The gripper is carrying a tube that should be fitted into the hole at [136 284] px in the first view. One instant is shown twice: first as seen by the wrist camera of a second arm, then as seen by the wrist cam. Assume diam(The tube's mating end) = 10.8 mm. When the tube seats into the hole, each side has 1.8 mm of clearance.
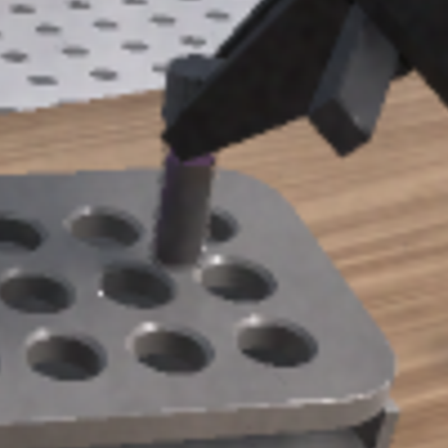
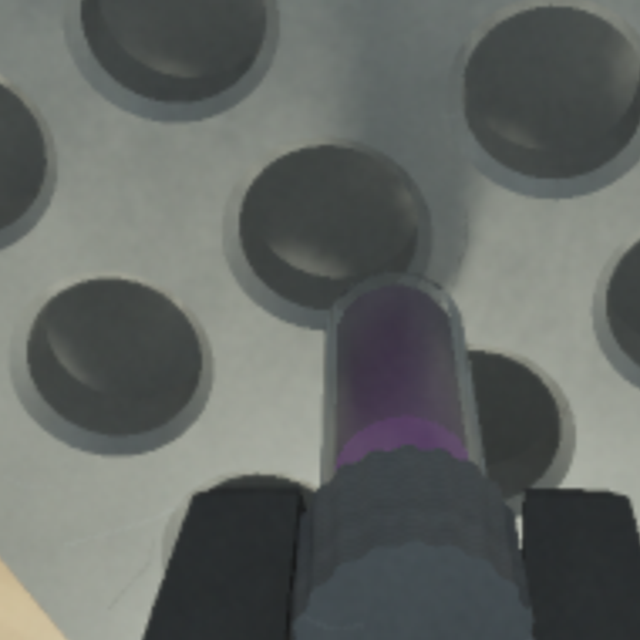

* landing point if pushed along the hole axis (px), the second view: x=397, y=305
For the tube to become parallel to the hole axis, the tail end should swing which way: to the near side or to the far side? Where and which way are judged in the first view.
near side
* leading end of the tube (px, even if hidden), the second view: x=394, y=331
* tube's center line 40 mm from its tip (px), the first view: x=202, y=75
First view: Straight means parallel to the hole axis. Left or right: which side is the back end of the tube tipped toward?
Left
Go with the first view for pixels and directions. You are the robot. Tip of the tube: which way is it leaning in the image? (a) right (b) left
a
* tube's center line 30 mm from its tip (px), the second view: x=406, y=539
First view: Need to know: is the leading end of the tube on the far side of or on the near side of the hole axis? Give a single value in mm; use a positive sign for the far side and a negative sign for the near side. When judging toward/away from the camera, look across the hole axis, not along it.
+4.5
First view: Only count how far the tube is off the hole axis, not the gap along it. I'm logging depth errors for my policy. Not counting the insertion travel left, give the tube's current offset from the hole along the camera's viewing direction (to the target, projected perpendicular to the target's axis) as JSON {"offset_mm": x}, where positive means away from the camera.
{"offset_mm": 4.5}
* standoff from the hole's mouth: 4.2 mm
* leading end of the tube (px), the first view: x=175, y=261
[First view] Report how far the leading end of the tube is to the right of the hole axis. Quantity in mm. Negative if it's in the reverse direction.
+6.8
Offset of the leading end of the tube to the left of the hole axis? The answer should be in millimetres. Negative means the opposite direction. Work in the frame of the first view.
-6.8
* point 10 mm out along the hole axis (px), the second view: x=314, y=294
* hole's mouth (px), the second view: x=327, y=235
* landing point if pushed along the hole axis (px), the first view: x=172, y=278
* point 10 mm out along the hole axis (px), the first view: x=144, y=242
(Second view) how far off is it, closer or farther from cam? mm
farther, 5.0 mm
